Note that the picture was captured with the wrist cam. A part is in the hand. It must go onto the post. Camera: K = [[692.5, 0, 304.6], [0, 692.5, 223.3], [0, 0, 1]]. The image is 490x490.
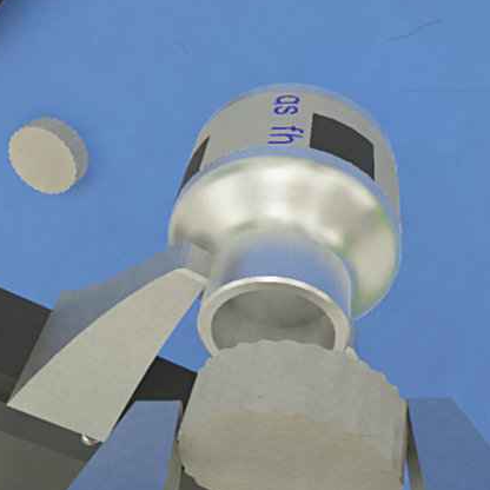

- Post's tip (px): (272, 334)
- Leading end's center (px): (300, 405)
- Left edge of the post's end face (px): (199, 326)
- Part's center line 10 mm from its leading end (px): (289, 462)
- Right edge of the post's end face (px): (346, 342)
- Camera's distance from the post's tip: 13.5 cm
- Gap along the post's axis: 19.9 mm
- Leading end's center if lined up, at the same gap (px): (261, 423)
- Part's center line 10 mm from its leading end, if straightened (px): (296, 459)
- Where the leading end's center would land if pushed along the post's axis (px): (307, 316)
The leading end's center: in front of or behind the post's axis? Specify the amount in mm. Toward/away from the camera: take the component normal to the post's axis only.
6.0 mm in front
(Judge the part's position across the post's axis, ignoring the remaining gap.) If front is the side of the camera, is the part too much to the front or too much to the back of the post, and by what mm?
Too much to the front, 6.0 mm.
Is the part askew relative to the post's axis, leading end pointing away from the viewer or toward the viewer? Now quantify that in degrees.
6° toward
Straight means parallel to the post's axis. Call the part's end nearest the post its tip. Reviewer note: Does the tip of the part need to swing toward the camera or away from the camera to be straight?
The tip needs to swing 6° away from the camera.
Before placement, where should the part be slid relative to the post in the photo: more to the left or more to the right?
It should be slid more to the left.
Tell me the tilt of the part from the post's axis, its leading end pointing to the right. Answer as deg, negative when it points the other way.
6
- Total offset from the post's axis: 8.6 mm
